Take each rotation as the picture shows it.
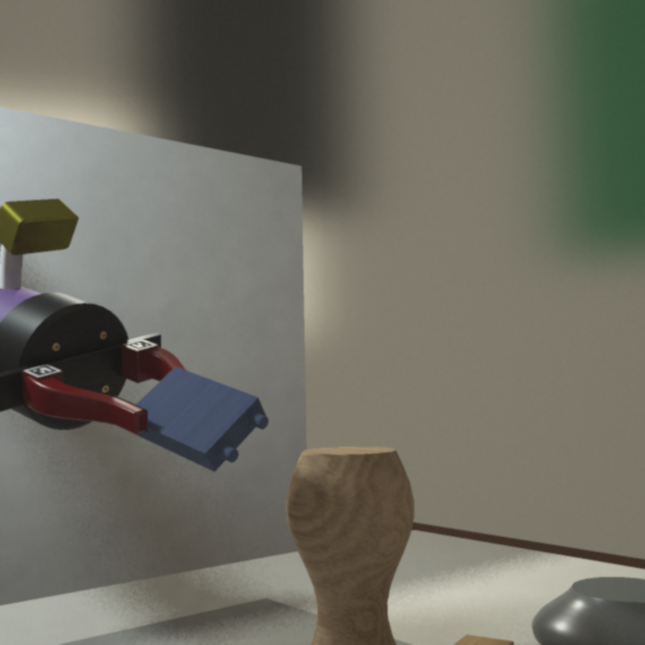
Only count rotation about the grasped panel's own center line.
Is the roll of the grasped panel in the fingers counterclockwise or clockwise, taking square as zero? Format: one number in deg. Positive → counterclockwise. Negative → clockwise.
28
